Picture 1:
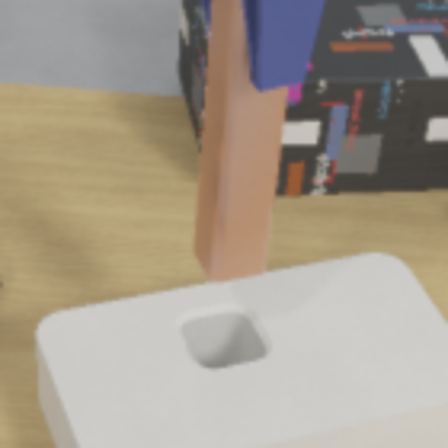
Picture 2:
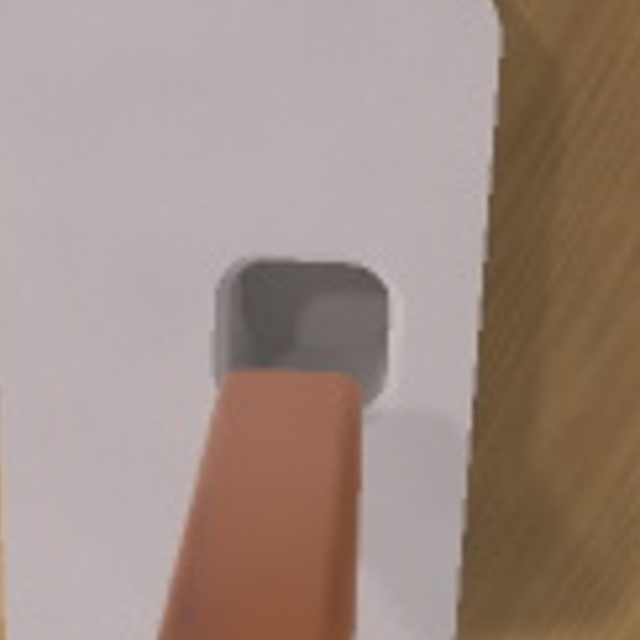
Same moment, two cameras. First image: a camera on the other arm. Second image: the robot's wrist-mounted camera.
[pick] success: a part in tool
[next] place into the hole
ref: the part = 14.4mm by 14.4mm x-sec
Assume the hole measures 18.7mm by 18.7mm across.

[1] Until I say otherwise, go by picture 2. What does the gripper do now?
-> It's lined up and straight, so push it straight in.
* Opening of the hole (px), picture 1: (223, 335)
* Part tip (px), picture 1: (229, 260)
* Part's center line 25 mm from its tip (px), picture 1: (237, 174)
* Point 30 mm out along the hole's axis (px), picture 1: (233, 241)
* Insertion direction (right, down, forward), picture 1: [-0.01, 0.72, 0.69]
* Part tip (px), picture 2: (289, 435)
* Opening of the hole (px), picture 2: (307, 342)
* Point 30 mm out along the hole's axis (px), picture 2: (292, 468)
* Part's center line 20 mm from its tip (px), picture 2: (275, 541)
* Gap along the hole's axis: 24.7 mm
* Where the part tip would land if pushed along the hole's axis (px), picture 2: (302, 335)
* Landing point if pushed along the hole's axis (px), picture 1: (221, 337)
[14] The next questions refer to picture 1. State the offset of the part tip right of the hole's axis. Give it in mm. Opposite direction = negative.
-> -0.5
